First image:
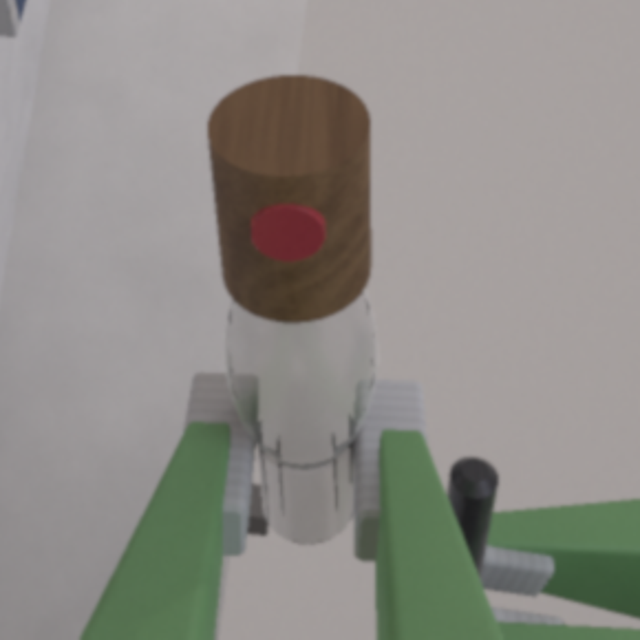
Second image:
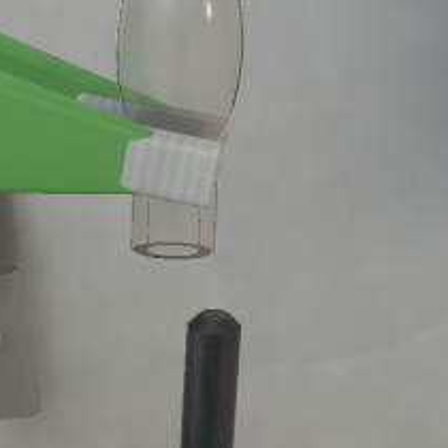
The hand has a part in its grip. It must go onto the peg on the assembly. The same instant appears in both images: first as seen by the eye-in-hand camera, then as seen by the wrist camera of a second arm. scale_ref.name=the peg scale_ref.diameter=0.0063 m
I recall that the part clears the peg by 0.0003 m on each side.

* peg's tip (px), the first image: [475, 469]
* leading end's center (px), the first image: [309, 503]
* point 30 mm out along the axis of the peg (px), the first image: [504, 299]
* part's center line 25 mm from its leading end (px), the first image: [302, 364]
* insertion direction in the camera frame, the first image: [-0.05, 0.84, 0.55]
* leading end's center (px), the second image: [173, 250]
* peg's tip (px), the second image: [214, 314]
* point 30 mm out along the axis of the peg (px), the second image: [230, 51]
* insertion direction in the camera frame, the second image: [-0.06, 0.98, 0.19]
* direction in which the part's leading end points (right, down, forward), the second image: [-0.04, 0.99, 0.12]
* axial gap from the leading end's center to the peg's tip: 1.2 mm
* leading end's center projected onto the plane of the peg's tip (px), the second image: [172, 259]
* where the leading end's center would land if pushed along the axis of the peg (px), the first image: [309, 509]

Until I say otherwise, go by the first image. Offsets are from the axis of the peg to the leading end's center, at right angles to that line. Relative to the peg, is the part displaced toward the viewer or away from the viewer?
Toward the viewer

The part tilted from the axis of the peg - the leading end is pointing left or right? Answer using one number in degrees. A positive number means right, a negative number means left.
4

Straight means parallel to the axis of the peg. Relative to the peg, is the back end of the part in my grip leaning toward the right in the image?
No

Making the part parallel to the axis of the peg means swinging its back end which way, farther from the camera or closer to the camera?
farther

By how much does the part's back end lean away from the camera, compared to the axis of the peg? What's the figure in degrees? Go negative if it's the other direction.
-2

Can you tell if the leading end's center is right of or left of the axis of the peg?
left
